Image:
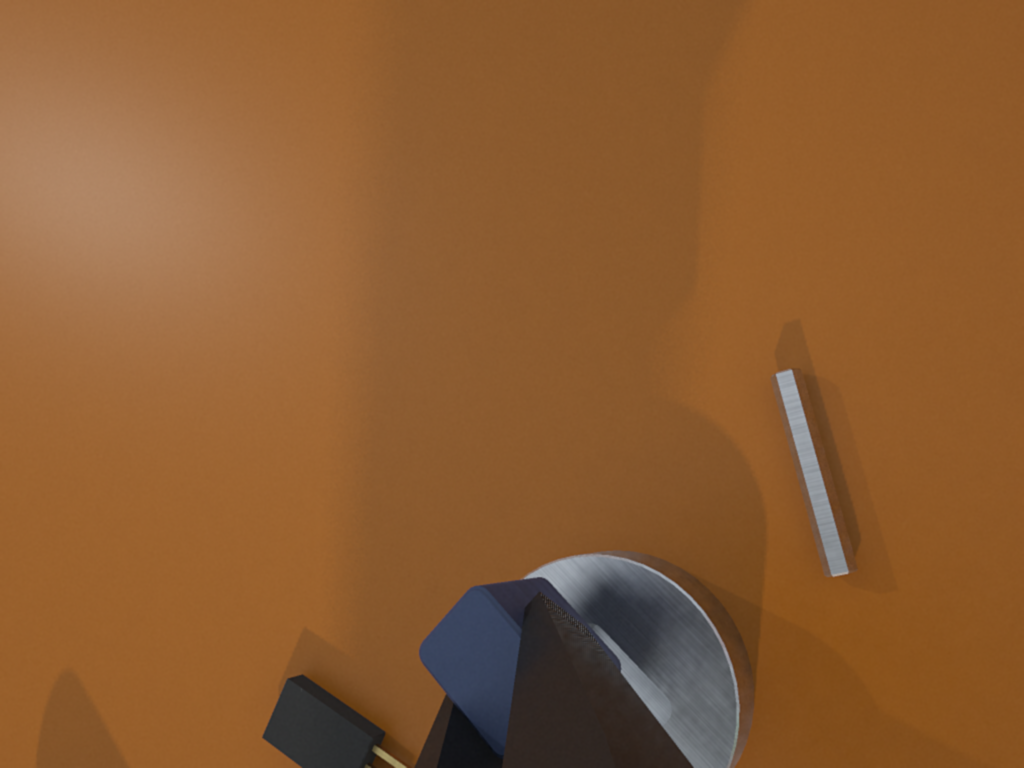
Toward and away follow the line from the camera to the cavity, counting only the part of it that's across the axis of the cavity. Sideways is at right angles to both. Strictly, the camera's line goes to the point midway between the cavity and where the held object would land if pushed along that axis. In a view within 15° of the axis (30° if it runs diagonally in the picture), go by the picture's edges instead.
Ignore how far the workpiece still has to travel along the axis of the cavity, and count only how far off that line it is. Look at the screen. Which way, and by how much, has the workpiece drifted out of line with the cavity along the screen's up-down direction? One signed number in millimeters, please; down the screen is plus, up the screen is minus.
-11.1 mm
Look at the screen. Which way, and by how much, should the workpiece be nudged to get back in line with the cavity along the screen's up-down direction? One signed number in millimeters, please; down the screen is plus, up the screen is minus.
+11.1 mm
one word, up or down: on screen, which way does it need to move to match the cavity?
down
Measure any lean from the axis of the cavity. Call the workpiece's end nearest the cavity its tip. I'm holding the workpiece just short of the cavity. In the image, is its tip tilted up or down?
Down
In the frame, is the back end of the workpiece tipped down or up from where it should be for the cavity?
up
